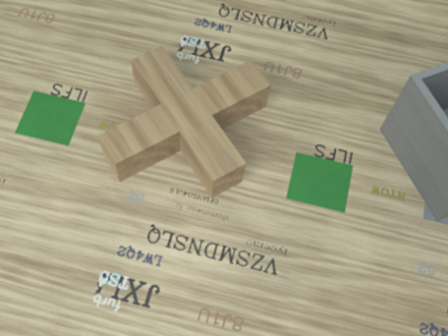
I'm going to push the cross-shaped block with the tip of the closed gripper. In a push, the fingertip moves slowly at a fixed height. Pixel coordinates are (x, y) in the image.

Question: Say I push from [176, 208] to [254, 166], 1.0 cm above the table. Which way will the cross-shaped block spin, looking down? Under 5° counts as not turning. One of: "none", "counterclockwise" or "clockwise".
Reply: counterclockwise
